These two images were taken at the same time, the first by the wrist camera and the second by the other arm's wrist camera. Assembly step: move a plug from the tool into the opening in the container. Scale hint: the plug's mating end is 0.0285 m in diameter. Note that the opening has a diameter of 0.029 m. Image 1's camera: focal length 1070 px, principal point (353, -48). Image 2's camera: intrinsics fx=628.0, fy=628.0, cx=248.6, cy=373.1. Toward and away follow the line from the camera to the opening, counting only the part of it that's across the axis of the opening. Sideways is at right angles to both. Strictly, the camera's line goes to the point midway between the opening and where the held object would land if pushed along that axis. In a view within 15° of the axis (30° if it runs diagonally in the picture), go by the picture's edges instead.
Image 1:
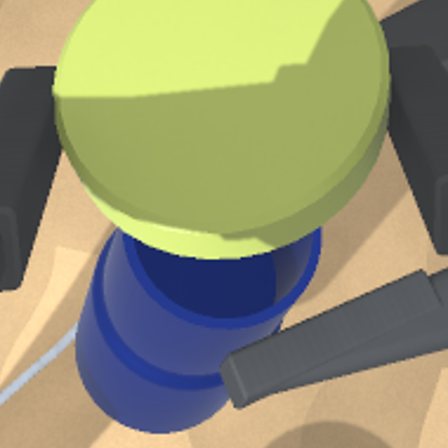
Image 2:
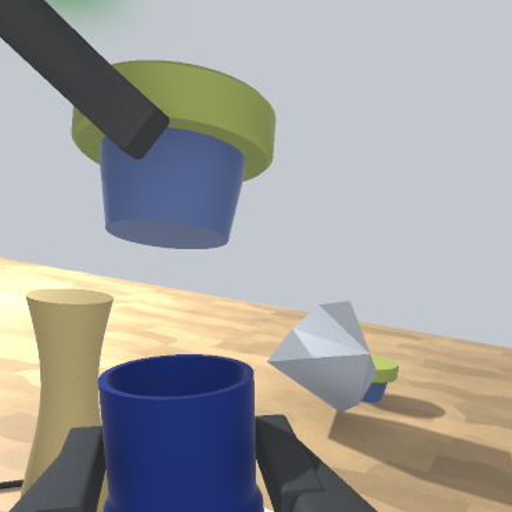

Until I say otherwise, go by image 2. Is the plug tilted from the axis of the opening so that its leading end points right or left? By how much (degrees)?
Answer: Left, 8°

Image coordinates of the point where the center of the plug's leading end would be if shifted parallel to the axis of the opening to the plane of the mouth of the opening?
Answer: (175, 369)

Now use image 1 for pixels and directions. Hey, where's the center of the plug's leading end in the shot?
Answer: (244, 160)

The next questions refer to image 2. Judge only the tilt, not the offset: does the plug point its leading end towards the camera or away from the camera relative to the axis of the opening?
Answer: Towards

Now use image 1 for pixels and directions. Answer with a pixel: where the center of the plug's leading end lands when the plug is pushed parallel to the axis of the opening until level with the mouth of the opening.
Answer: (206, 235)

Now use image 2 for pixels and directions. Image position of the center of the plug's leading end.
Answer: (167, 235)

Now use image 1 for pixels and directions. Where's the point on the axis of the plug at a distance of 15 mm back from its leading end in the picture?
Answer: (231, 110)

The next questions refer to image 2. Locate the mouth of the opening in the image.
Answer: (176, 374)

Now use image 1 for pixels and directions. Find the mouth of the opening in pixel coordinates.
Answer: (224, 226)

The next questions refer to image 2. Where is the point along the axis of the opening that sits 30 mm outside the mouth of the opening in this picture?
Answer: (168, 227)

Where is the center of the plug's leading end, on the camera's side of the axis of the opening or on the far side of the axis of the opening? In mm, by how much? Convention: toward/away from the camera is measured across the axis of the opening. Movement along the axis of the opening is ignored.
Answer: Far side, 3.3 mm

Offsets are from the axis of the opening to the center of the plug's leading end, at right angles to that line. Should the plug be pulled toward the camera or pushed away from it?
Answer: pulled

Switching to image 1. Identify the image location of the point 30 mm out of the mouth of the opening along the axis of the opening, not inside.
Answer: (267, 145)

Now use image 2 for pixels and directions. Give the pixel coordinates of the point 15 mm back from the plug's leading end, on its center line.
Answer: (173, 161)

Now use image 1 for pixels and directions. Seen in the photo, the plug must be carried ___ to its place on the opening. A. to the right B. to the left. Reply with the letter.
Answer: A

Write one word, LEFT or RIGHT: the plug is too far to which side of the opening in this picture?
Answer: LEFT
